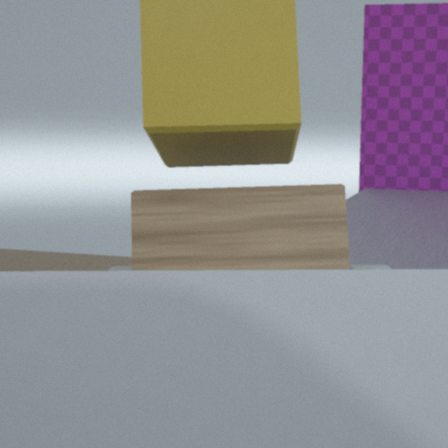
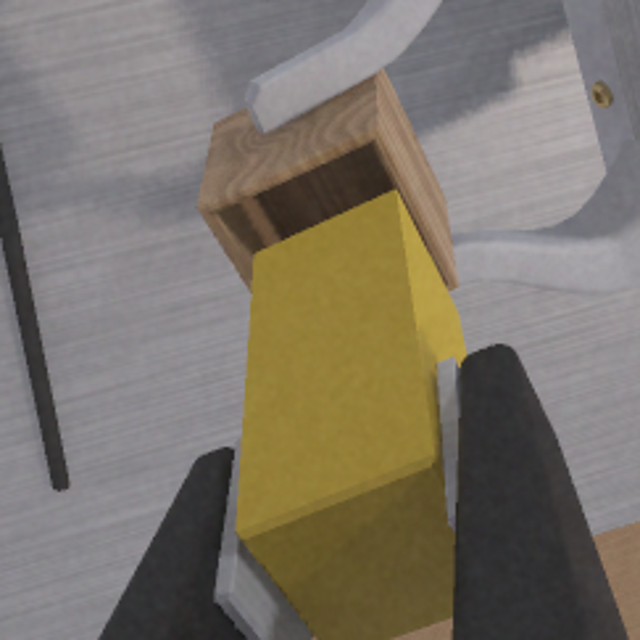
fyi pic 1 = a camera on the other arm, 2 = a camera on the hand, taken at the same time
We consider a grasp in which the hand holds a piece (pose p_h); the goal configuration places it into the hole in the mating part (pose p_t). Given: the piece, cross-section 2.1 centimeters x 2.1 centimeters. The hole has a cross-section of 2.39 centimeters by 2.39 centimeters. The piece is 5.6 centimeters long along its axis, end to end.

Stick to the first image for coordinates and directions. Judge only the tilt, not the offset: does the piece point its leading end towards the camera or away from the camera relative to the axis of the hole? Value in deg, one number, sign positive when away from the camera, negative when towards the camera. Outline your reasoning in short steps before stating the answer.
Leading end at (226, 150)
20 mm back along its center line: (221, 21)
If it were straight, that would be at (222, 23)
The difference has a component of 1.8 px towards the camera
At about 3.14 px/mm, that's 1.8 / 3.14 = 0.6 mm
Its back end leans asin(0.6 / 20) = 2° that way, so its leading end points away from the camera
Answer: 2

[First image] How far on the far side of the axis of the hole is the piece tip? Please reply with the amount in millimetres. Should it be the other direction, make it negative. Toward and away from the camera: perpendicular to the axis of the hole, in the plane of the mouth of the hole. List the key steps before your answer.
The first image: leading end at (226, 150), hole at (241, 207)
The second image: leading end at (358, 281), hole at (331, 250)
Let g be the gap along the axis, d the offset away from the first image's camera, and s the offset to the right in the first image
s ≈ -1.9 mm
In the first image it looks 8.6 mm out along the axis: 0.98 g - 0.2 d = 8.6
In the second image it looks 3.7 mm across the axis (right is positive): -0.88 d - 0.48 s = 3.7
Solving: g = 8.1 mm, d = -3.2 mm
Answer: -3.2
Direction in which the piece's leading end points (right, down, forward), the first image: [0.05, 0.99, -0.10]
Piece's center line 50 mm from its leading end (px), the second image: (377, 530)
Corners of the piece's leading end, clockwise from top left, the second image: (261, 253), (393, 192), (451, 307), (326, 360)
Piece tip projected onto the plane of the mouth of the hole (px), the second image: (357, 251)
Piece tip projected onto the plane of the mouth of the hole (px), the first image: (228, 203)
